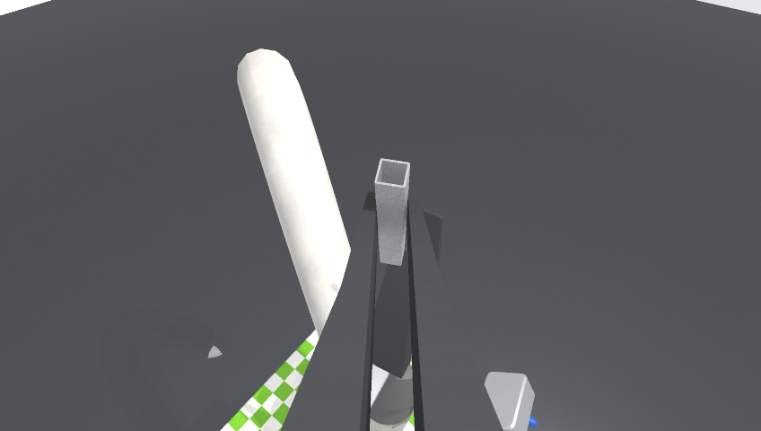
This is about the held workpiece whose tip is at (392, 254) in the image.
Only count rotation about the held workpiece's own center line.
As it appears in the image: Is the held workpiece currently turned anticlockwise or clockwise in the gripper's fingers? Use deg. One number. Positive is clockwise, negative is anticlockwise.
10.5

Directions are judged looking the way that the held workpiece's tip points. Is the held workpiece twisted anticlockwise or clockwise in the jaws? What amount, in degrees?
10.5 degrees clockwise

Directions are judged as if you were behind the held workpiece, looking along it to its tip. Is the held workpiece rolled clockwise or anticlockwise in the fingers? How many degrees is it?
10.5 degrees clockwise

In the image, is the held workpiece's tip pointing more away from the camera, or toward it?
away
